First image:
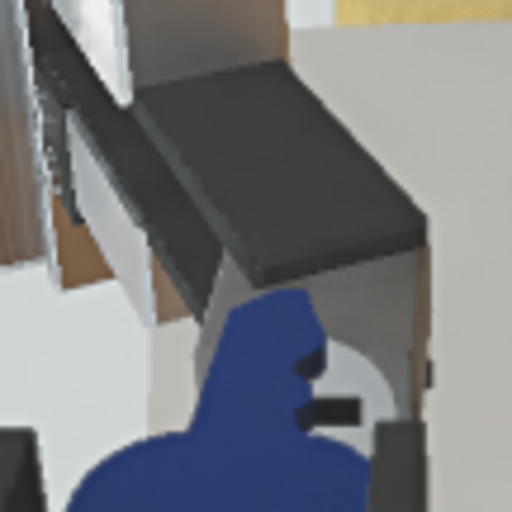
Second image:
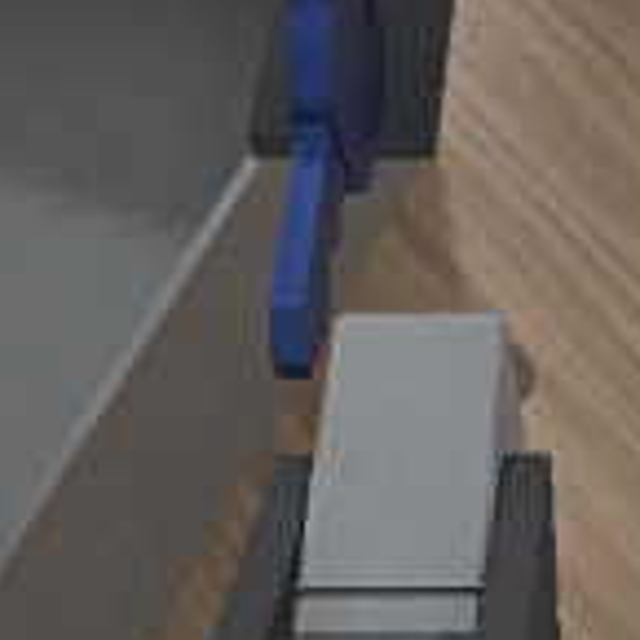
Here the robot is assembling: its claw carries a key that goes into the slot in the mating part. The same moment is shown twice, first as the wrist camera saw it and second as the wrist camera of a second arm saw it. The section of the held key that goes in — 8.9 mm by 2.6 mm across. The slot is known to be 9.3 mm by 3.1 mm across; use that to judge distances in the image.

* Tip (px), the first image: x=292, y=304
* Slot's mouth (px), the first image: x=306, y=411
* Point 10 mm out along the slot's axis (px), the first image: x=291, y=487
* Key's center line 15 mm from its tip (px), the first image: x=259, y=414
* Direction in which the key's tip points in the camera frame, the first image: [0.06, -0.39, 0.92]
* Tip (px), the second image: x=292, y=371
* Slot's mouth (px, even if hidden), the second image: x=435, y=375
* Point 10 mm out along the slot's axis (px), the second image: x=446, y=263
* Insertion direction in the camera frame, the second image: [0.01, 0.79, -0.61]
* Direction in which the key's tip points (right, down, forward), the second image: [0.01, 0.81, -0.58]
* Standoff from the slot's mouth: 0.02 cm
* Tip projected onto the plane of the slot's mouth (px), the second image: x=291, y=373
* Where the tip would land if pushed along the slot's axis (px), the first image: x=292, y=302
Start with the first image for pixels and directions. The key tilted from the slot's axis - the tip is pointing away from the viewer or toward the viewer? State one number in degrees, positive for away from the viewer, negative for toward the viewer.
0
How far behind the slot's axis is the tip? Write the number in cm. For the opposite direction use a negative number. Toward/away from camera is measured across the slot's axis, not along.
-1.01
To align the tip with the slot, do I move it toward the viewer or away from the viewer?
Away
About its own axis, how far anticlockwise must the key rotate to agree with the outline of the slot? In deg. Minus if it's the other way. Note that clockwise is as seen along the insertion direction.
0
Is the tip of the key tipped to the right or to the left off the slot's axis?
Right
